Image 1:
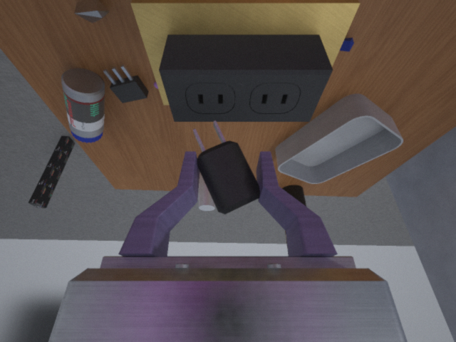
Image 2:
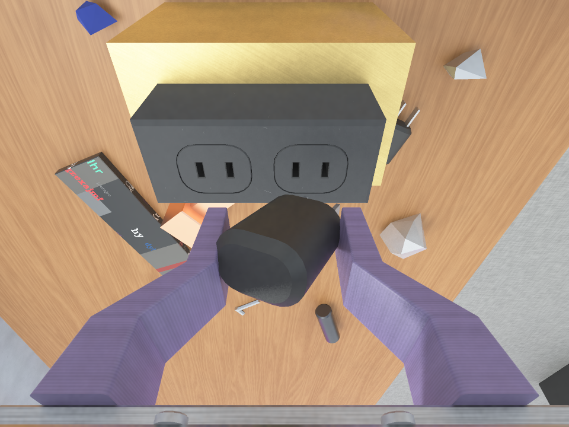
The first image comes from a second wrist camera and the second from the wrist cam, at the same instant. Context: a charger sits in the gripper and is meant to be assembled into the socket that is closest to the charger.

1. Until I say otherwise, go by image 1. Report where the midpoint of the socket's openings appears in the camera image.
(210,99)
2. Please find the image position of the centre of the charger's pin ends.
(204,126)
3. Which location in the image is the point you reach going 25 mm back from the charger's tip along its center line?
(222,164)
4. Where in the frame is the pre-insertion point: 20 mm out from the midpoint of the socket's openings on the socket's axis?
(209,122)
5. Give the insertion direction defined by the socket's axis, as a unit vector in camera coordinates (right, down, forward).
[0.00, -0.86, 0.51]
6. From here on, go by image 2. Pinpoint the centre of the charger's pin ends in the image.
(321,207)
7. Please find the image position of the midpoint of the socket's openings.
(310,170)
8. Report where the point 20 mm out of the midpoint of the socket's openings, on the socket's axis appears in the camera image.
(313,200)
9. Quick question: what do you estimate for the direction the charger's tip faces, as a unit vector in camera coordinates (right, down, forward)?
[0.43, -0.33, 0.84]
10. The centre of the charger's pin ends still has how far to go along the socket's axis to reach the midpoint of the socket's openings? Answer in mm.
24 mm
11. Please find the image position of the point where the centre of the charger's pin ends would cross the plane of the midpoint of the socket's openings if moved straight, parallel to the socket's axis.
(316,171)
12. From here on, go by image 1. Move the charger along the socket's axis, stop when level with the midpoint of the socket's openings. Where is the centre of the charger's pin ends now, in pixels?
(206,98)
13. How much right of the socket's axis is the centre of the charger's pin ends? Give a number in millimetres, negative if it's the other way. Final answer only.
-3
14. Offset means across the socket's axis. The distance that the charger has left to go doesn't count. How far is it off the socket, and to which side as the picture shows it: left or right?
3 mm to the left
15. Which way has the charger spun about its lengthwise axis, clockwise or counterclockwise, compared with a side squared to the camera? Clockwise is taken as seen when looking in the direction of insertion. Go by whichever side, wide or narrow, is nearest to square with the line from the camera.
clockwise
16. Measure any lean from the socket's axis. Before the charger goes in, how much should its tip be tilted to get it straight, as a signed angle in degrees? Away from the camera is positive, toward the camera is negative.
+17°
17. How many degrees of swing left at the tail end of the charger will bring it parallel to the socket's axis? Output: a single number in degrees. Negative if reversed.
28
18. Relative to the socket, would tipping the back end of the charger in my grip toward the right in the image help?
No
